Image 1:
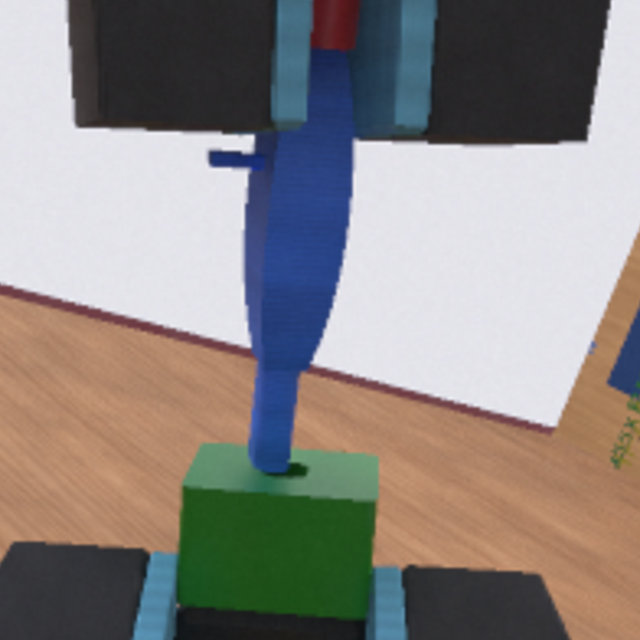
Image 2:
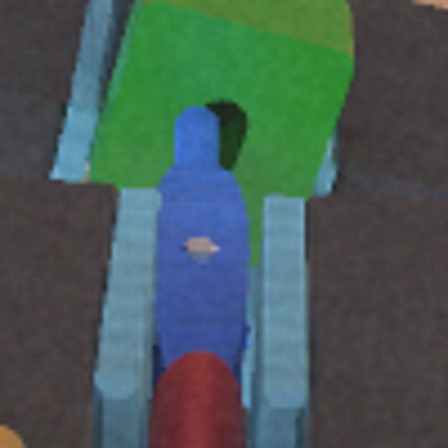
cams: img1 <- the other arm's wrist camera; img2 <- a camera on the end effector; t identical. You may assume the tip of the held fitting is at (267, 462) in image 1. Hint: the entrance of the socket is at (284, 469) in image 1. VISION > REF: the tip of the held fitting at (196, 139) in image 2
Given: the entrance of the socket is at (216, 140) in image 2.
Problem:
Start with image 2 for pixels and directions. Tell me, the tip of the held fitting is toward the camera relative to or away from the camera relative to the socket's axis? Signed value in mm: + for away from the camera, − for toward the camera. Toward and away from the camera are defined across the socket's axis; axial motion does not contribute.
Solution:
-0.2

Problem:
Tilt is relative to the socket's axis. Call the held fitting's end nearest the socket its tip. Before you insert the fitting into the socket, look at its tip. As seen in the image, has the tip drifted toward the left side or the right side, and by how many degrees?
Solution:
The left side, 2 degrees

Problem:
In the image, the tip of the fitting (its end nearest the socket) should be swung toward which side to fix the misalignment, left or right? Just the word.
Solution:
right

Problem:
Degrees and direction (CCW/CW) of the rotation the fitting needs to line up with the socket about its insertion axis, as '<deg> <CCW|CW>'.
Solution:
14 CW

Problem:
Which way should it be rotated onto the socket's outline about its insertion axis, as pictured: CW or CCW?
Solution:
CW

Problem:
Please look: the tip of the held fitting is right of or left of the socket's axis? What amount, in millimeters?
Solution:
left, 1.2 mm

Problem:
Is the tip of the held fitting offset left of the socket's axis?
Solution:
yes

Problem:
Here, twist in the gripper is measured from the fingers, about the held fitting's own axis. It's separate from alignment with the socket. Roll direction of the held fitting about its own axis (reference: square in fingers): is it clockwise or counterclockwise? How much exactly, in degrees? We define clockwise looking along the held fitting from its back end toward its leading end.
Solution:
0°

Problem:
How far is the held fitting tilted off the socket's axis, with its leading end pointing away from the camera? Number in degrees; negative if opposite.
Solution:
-5

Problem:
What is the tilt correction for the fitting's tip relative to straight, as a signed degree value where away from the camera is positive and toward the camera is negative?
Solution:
+5°
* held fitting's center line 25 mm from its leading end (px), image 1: (310, 86)
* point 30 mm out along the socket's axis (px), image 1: (317, 9)
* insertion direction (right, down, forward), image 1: [-0.06, 0.95, 0.32]
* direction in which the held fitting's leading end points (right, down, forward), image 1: [-0.10, 0.91, 0.40]
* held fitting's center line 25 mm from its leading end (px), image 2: (196, 392)
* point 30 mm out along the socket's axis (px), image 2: (206, 406)
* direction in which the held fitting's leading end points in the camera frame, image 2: [0.01, -0.59, 0.80]
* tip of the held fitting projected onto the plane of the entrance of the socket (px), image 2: (196, 135)
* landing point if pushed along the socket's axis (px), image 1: (267, 468)

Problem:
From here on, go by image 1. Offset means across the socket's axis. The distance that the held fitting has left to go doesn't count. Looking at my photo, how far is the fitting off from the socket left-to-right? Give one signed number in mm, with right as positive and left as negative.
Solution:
-1.2 mm
